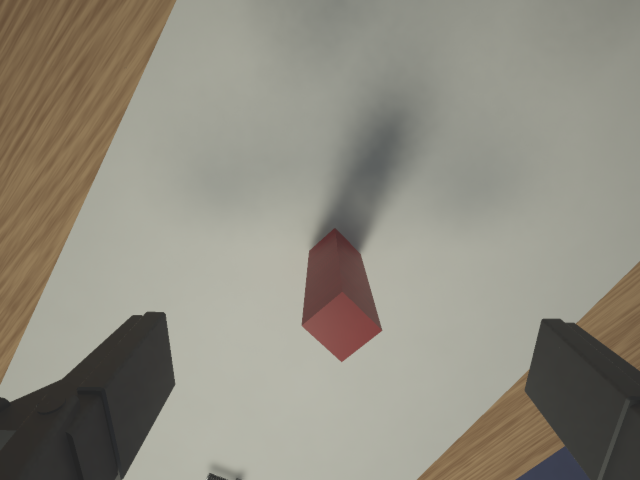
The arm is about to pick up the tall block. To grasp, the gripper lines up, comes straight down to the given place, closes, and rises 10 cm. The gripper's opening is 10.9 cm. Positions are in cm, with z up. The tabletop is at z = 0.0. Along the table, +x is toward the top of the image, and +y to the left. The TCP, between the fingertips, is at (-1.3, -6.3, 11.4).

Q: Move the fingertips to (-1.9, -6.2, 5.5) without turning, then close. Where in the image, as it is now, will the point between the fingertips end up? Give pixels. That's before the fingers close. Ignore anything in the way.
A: (340, 286)

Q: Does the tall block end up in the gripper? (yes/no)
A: yes

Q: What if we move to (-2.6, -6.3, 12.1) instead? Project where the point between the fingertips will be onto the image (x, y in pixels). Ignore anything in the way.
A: (351, 405)

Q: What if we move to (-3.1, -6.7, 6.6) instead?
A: (352, 322)
